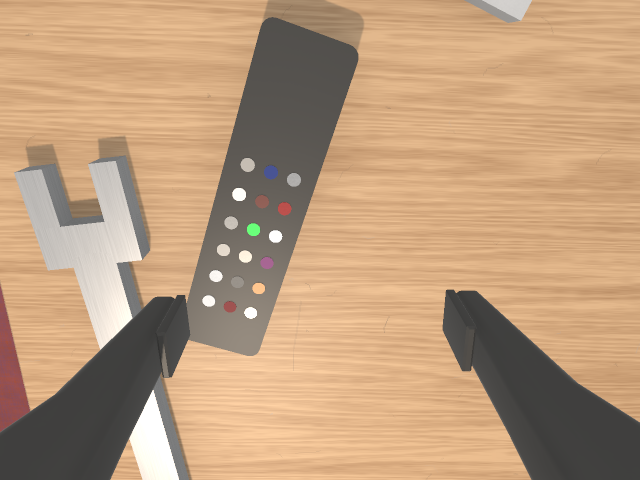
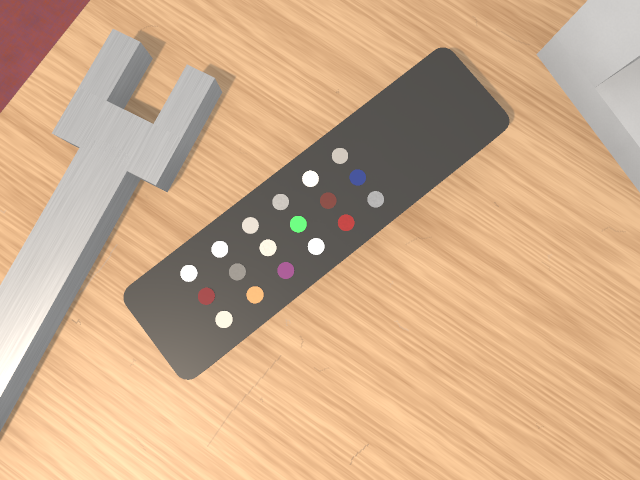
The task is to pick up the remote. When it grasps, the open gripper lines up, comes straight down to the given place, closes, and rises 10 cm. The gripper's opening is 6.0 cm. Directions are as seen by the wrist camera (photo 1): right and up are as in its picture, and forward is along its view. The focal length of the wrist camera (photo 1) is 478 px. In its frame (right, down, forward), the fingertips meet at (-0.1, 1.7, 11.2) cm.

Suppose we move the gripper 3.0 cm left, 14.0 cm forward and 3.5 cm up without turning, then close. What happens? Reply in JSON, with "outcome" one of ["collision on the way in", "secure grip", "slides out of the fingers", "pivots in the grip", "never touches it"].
{"outcome": "secure grip"}

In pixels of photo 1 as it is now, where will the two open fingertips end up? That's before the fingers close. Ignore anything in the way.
(203, 206) and (317, 204)

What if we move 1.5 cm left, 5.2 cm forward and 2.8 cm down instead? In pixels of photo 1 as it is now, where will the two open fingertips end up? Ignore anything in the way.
(185, 372) and (360, 369)

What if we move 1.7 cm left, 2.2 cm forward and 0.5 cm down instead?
(150, 320) and (364, 316)

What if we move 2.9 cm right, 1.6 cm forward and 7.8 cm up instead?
(314, 15) and (538, 12)

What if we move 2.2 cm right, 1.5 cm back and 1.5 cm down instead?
(278, 399) and (573, 393)
